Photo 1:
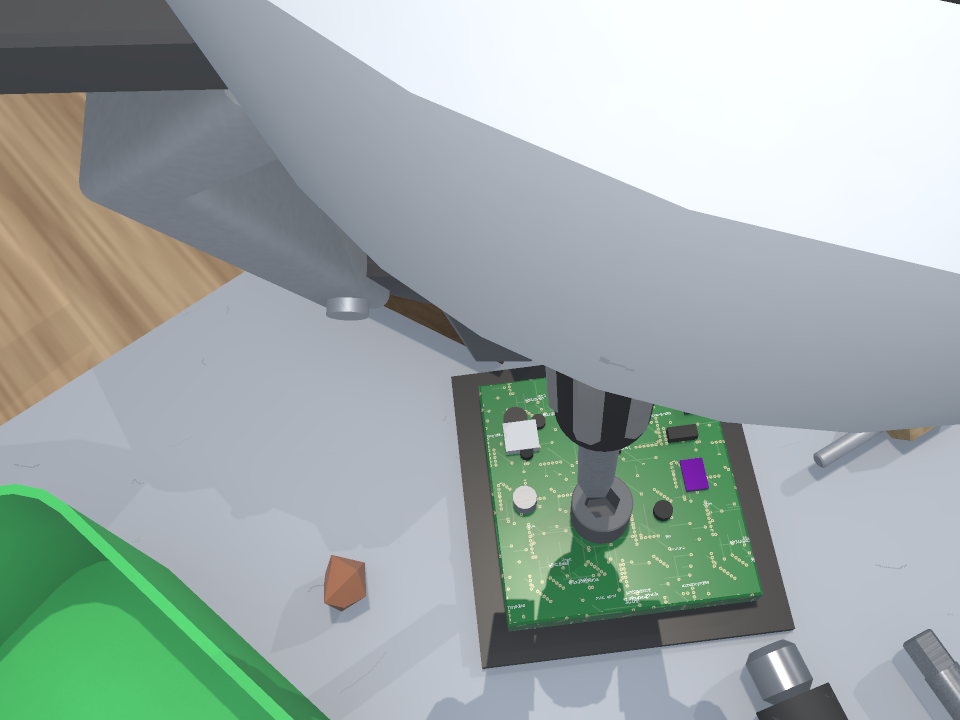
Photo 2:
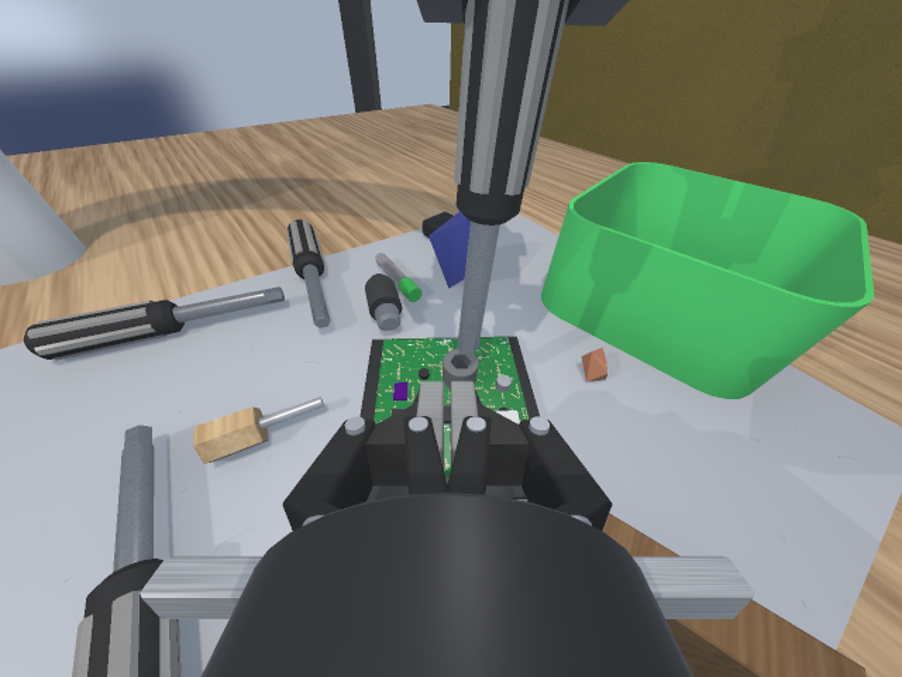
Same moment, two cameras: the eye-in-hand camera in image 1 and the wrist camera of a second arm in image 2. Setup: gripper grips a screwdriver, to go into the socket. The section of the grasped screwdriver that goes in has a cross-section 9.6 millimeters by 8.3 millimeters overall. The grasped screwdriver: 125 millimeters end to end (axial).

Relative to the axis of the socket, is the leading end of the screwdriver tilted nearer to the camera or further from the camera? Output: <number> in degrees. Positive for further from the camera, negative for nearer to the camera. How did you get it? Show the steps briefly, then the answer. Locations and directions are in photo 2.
If it were straight, the screwdriver would be seen about 42° from end-on
It's seen about 46° from end-on
Its top leans 46 - 42 = 4° further from the camera, so its leading end points nearer to the camera
Final answer: -4
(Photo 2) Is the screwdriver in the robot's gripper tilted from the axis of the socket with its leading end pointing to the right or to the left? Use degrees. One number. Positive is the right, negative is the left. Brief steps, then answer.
Leading end at (467, 347)
50 mm back along its center line: (482, 243)
If it were straight, that would be at (478, 247)
The difference has a component of 3.7 px to the right
At about 2.96 px/mm, that's 3.7 / 2.96 = 1.2 mm
Its top leans asin(1.2 / 50) = 1° that way, so its leading end points to the left
Final answer: -1
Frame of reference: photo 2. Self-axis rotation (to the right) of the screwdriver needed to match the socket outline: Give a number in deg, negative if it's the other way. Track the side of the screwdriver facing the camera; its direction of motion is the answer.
8
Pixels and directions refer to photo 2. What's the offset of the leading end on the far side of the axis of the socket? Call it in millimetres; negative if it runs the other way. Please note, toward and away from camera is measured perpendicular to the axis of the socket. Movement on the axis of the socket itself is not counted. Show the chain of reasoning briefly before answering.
Photo 2: leading end at (467, 347), socket at (460, 361)
Photo 1: leading end at (595, 482), socket at (602, 501)
Let g be the gap along the axis, d the offset away from photo 2's camera, and s the offset to the right in photo 2
s ≈ 2.5 mm
In photo 2 it looks 6.6 mm out along the axis: 0.64 g + 0.77 d - 0.01 s = 6.6
In photo 1 it looks 4.5 mm out along the axis: 0.31 g - 0.94 d - 0.17 s = 4.5
Solving: g = 11.9 mm, d = -1.3 mm
Final answer: -1.3
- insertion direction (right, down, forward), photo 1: [0.06, 0.45, 0.89]
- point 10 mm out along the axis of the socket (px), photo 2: (462, 347)
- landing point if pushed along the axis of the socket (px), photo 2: (465, 364)
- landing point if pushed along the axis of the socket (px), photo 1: (593, 496)
